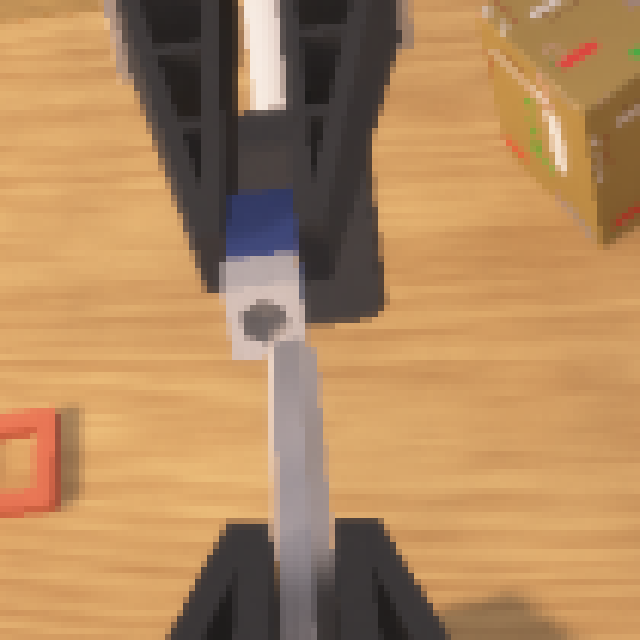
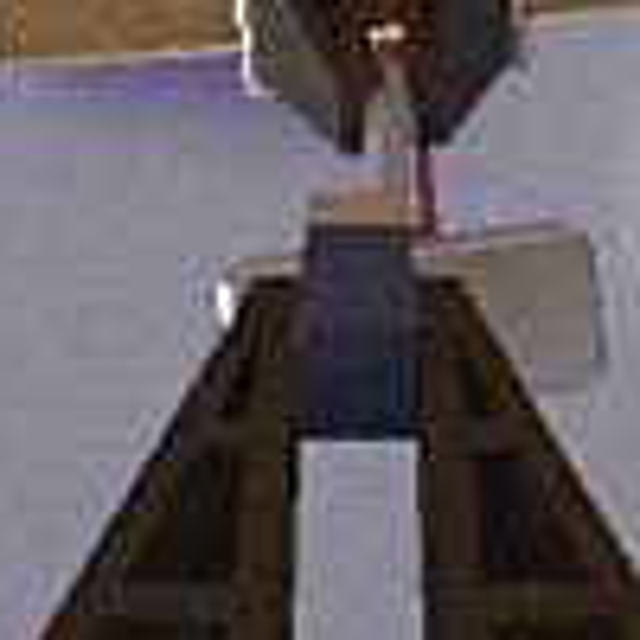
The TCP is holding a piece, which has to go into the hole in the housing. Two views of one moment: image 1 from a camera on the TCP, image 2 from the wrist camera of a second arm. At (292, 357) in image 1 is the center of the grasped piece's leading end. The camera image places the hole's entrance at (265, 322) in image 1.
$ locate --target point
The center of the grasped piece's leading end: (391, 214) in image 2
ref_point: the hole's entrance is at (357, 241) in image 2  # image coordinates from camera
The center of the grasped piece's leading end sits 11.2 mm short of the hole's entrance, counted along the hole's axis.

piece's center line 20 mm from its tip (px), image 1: (298, 476)
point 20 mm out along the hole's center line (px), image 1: (263, 430)
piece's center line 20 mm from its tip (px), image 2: (390, 145)
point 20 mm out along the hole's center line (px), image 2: (357, 158)
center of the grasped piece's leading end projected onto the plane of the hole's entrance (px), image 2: (394, 265)
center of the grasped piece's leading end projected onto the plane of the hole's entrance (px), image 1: (290, 301)
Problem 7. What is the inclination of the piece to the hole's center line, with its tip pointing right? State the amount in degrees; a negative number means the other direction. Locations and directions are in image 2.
-0.9
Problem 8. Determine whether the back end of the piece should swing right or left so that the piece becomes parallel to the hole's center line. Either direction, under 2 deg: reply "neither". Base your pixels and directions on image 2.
neither
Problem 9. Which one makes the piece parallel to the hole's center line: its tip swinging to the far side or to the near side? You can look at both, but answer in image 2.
far side
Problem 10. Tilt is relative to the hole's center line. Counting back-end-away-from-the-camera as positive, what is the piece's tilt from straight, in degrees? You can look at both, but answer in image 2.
1.5 degrees
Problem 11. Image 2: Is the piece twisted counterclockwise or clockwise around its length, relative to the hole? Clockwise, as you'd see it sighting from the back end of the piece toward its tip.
clockwise
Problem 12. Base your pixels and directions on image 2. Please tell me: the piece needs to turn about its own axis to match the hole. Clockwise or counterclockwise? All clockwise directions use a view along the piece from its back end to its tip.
counterclockwise
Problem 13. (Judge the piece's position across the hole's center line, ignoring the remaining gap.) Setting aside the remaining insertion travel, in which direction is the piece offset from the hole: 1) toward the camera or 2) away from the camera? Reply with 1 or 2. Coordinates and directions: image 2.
2
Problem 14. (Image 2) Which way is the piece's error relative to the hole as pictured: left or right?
Right
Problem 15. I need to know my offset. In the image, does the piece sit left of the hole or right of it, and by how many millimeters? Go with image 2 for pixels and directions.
Right of it, 3 mm
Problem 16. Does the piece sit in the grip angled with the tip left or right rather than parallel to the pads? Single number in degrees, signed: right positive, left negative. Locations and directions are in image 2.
-1.0
